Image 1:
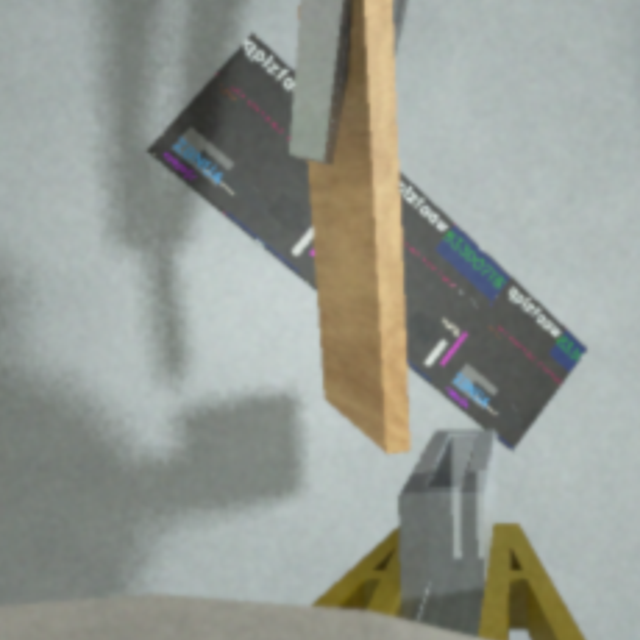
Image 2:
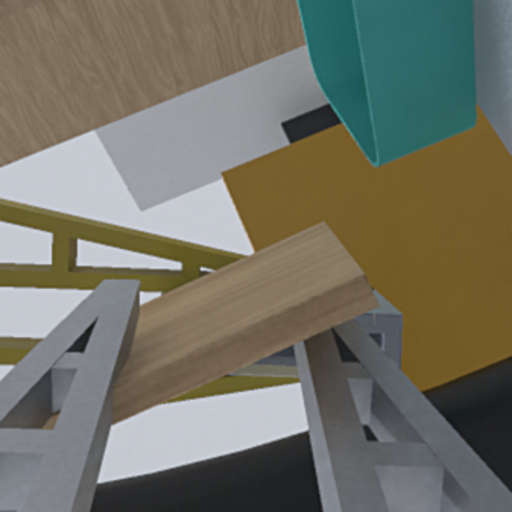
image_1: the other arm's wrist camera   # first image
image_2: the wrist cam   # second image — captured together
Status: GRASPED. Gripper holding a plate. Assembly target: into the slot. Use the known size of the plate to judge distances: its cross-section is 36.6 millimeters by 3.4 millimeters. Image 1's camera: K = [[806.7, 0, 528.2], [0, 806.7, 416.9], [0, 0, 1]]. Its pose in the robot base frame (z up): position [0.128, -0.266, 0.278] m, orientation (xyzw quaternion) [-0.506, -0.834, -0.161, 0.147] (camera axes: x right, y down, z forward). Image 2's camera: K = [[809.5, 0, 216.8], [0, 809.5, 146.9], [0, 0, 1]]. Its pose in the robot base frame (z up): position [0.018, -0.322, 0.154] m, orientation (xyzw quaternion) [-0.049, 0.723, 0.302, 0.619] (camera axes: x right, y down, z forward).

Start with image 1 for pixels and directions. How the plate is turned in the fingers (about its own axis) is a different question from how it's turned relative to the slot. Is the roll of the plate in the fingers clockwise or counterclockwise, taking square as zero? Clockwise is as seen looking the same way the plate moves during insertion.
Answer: counterclockwise
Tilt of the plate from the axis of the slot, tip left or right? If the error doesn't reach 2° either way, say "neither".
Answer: neither
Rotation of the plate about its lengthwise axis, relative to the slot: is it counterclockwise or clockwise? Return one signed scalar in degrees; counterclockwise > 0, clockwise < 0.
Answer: +27
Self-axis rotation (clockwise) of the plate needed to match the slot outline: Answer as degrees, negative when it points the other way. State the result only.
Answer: +27
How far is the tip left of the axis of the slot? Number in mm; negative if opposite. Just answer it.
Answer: +14.9
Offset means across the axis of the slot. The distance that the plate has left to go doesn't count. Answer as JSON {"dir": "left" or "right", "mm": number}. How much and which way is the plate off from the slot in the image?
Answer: {"dir": "left", "mm": 14.9}
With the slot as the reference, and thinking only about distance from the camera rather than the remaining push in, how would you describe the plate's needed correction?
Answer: Further from the camera
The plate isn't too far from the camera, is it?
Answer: No, it isn't.
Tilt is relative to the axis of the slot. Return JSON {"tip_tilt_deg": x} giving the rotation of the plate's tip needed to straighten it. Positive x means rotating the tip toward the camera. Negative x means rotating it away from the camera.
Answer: {"tip_tilt_deg": 4}
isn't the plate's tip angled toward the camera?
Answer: no
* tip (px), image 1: (362, 422)
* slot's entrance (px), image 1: (455, 455)
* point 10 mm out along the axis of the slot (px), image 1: (454, 397)
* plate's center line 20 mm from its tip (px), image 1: (355, 295)
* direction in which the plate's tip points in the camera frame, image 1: [0.00, 0.97, 0.25]
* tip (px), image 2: (232, 273)
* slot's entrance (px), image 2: (278, 343)
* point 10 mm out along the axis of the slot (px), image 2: (282, 357)
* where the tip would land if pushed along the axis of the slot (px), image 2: (231, 267)
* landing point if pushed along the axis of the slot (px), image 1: (364, 469)
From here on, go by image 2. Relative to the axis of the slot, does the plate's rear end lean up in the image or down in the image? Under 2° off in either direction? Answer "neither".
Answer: neither
